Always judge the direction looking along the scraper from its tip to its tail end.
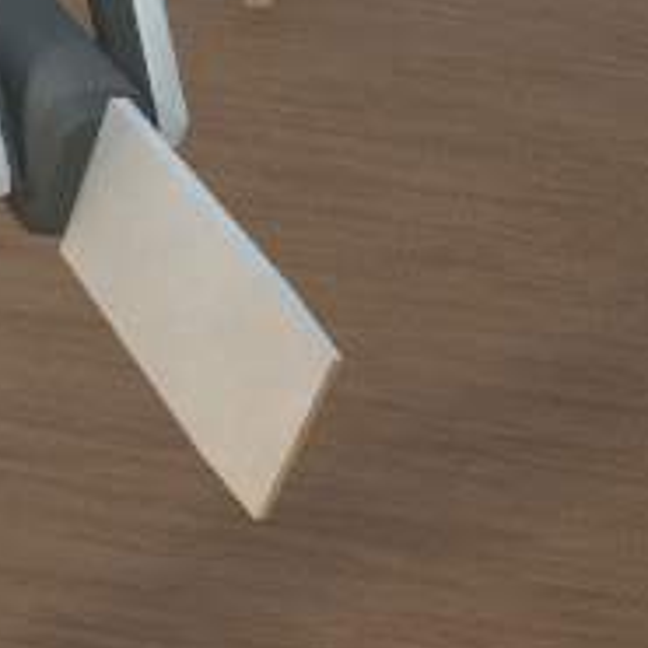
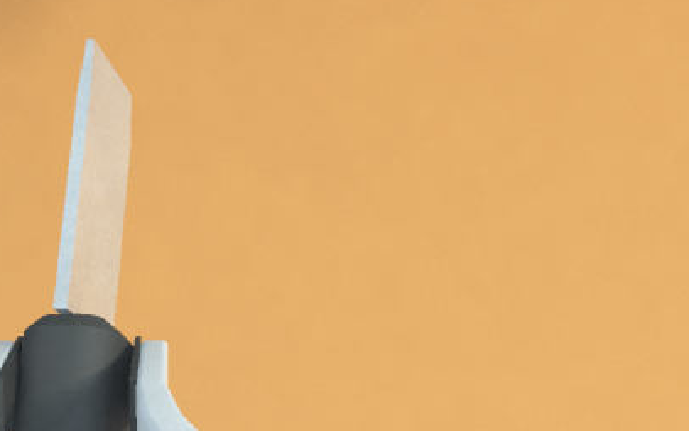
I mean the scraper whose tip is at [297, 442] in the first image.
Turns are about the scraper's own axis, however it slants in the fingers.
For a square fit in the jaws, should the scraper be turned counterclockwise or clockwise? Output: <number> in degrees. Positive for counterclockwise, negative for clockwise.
15.8
